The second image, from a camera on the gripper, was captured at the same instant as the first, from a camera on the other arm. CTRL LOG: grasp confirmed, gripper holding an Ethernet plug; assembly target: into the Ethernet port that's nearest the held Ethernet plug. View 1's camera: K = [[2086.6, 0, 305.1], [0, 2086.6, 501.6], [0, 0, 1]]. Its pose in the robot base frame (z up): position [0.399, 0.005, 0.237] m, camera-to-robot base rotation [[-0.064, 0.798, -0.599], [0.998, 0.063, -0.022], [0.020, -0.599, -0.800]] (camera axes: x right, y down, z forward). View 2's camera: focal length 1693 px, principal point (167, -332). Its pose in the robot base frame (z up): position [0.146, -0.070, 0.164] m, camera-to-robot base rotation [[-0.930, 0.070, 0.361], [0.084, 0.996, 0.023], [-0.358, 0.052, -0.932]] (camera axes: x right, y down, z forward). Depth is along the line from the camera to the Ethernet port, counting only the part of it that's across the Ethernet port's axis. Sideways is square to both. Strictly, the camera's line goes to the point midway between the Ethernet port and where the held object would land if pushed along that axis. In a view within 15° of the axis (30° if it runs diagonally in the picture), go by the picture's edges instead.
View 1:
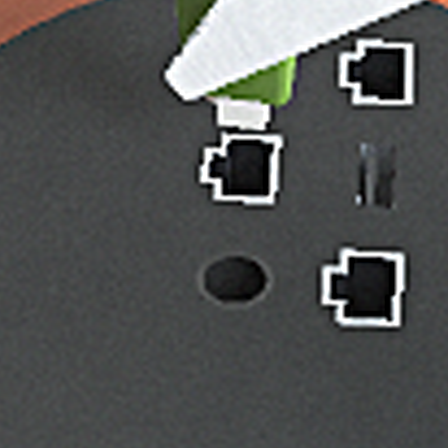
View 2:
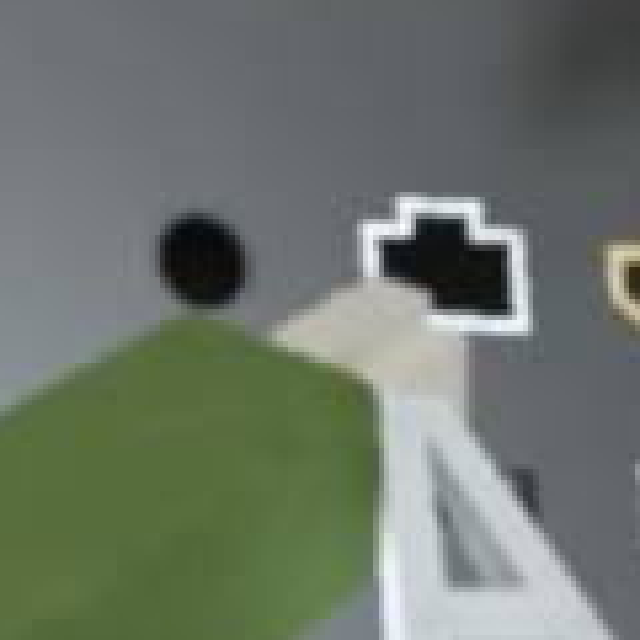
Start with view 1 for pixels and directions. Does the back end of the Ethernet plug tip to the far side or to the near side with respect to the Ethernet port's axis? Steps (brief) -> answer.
If it were straight, the Ethernet plug would be seen about 48° from end-on
It's seen about 26° from end-on
Its back end leans 48 - 26 = 22° to the near side, so its tip points to the far side
Answer: Near side
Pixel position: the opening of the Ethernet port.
(247, 167)
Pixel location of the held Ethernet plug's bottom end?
(247, 90)
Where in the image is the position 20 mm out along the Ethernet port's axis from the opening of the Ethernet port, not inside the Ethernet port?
(247, 61)
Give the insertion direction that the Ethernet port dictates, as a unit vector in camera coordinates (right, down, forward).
[-0.02, 0.60, 0.80]
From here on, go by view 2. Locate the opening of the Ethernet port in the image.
(444, 276)
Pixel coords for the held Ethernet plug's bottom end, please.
(404, 352)
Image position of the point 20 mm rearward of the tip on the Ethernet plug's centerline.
(236, 464)
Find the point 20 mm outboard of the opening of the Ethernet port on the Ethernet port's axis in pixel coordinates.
(388, 381)
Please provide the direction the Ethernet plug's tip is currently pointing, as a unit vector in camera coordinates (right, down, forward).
[0.68, -0.09, 0.73]
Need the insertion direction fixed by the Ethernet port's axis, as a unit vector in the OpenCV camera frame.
[0.36, -0.05, 0.93]
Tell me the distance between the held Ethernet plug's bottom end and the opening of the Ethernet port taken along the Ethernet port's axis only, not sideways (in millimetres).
14.8
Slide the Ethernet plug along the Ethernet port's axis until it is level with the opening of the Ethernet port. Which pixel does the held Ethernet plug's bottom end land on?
(444, 277)
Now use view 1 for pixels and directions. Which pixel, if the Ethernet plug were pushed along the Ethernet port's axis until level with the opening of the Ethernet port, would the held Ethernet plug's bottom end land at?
(248, 168)
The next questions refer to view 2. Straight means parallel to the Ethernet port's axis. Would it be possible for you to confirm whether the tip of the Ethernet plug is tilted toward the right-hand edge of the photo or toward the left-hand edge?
It is tilted toward the right-hand edge.
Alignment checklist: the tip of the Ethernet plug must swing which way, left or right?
left
